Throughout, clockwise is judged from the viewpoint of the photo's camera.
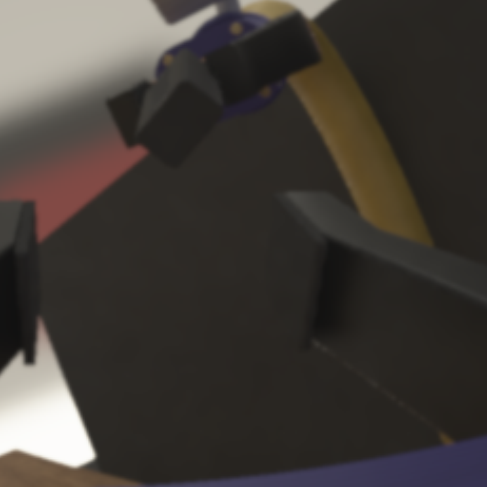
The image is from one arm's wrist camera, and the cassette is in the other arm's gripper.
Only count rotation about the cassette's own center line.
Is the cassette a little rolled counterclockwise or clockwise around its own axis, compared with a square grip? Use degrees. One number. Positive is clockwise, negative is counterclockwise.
-24

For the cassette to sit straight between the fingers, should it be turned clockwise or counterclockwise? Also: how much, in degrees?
Clockwise, 24 degrees
